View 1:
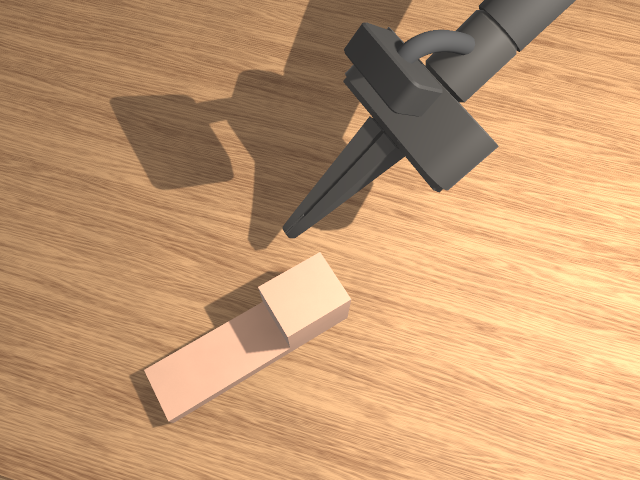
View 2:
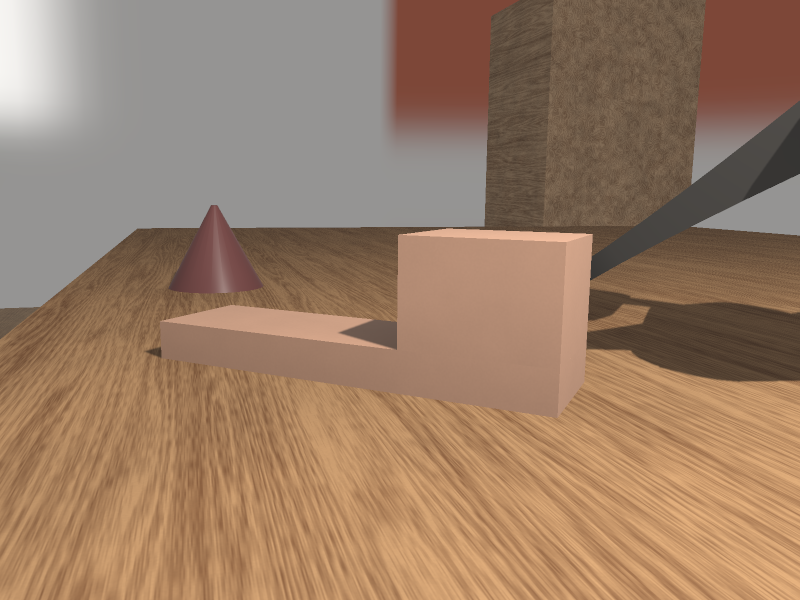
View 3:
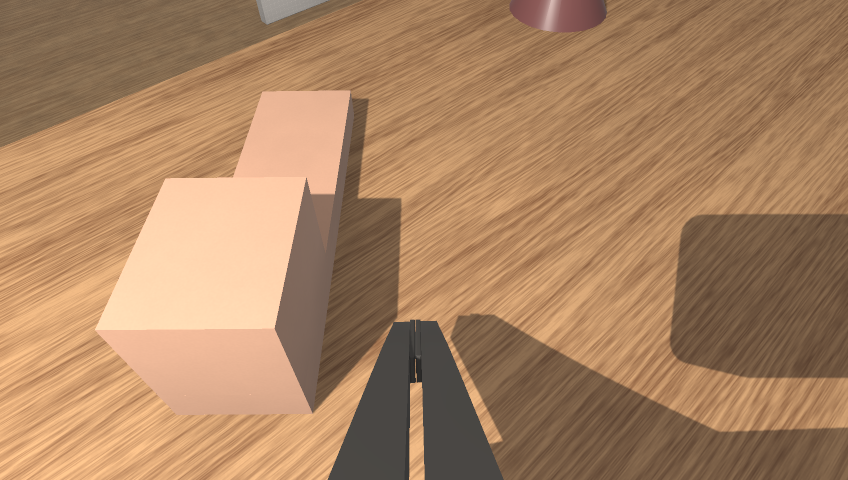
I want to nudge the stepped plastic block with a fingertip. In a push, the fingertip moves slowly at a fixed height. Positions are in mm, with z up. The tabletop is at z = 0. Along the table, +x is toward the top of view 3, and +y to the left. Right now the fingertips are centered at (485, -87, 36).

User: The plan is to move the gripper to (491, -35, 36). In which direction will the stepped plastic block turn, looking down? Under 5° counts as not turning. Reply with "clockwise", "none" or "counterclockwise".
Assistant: clockwise

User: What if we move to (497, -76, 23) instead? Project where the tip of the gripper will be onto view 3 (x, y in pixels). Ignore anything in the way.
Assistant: (384, 321)

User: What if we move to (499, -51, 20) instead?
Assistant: (311, 320)
